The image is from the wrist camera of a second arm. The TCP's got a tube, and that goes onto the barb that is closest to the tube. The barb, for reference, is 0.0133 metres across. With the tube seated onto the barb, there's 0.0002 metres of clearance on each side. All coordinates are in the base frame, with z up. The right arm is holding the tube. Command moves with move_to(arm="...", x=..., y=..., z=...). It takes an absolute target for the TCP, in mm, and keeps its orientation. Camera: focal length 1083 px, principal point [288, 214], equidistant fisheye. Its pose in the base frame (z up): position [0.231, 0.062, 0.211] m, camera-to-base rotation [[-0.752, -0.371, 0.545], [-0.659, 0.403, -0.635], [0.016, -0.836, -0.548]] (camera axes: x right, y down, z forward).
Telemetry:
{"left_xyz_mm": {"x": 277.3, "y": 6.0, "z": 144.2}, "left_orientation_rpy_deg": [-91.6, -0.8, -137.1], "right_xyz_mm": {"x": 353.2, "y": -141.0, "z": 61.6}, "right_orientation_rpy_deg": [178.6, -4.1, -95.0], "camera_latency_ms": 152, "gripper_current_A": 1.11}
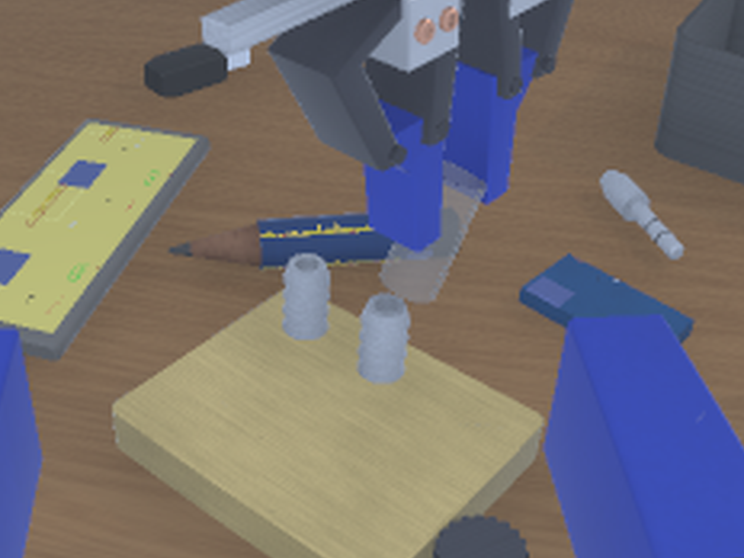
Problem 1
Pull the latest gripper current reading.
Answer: 1.11 A
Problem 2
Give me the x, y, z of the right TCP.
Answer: {"x": 353.2, "y": -141.0, "z": 61.6}
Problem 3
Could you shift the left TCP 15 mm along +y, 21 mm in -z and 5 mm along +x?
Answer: move_to(arm="left", x=282.3, y=21.0, z=123.2)
